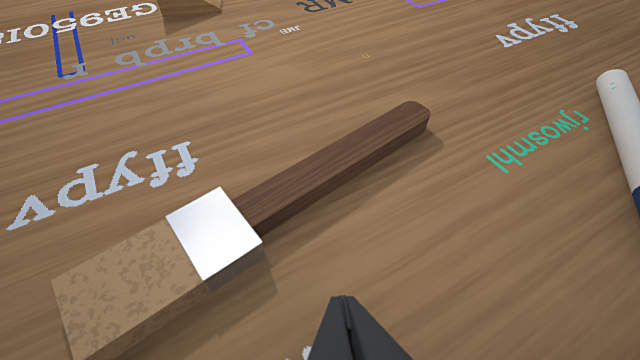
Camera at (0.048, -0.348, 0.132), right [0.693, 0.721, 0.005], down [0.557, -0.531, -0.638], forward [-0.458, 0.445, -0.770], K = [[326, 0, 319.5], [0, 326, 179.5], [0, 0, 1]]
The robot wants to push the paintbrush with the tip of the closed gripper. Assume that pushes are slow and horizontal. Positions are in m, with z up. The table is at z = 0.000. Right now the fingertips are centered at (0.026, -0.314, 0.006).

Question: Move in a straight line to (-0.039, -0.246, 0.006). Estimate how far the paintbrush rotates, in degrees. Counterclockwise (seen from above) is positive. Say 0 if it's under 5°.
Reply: 14
